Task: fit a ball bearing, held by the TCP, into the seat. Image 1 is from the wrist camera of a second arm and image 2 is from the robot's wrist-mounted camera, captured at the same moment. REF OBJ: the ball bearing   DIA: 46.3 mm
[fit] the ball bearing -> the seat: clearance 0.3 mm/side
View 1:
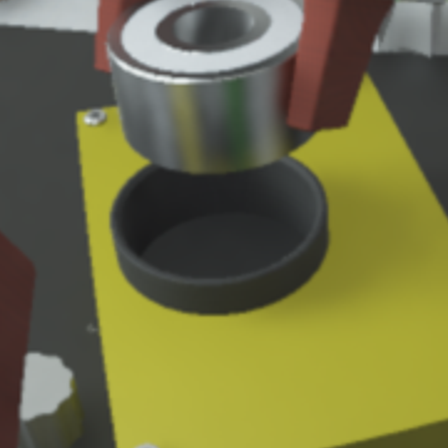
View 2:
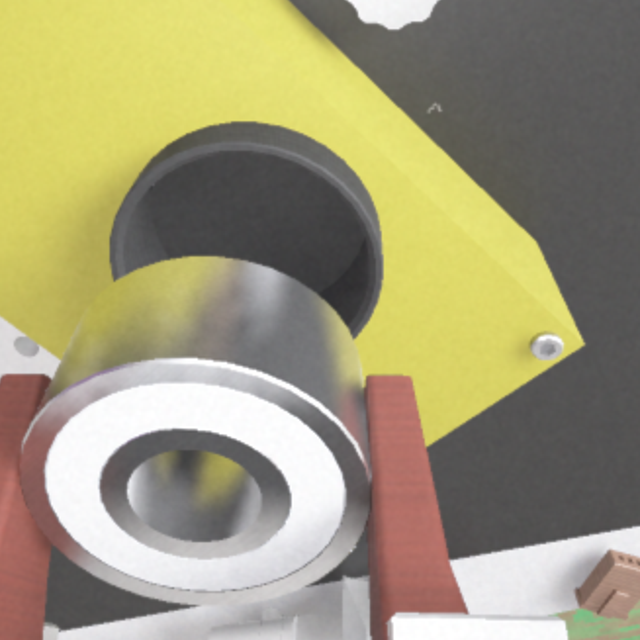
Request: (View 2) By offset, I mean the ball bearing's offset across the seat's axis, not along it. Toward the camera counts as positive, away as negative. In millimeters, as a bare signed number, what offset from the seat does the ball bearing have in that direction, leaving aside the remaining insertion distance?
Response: -5

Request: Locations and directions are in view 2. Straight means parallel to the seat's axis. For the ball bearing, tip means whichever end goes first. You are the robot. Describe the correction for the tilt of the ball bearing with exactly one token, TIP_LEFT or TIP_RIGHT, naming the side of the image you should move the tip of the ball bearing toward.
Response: TIP_RIGHT
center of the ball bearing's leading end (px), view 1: (223, 112)
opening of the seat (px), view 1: (217, 206)
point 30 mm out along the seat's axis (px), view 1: (205, 102)
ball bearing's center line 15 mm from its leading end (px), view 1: (216, 54)
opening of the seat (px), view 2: (244, 271)
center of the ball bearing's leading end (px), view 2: (215, 379)
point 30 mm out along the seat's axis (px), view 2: (217, 379)
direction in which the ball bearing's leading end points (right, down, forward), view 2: [0.04, -0.46, 0.89]
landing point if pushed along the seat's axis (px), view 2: (238, 290)
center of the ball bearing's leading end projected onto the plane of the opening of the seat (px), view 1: (233, 198)
